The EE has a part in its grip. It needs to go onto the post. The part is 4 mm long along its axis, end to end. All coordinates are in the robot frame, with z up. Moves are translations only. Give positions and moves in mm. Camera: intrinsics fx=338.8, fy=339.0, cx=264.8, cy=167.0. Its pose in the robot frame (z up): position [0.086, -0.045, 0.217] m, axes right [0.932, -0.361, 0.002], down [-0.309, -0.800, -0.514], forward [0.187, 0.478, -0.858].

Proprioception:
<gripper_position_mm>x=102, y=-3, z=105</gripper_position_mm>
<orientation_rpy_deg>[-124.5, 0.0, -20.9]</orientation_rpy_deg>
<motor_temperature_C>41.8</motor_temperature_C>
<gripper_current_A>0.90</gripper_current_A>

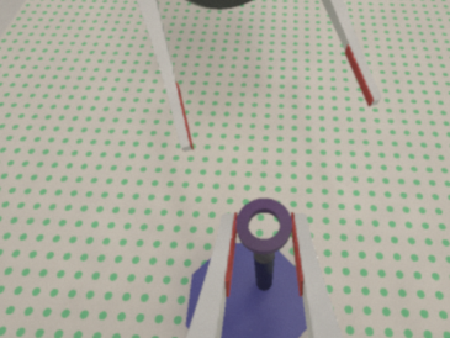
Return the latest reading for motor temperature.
41.8 C

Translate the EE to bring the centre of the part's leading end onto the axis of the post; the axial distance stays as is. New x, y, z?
x=103, y=-1, z=105
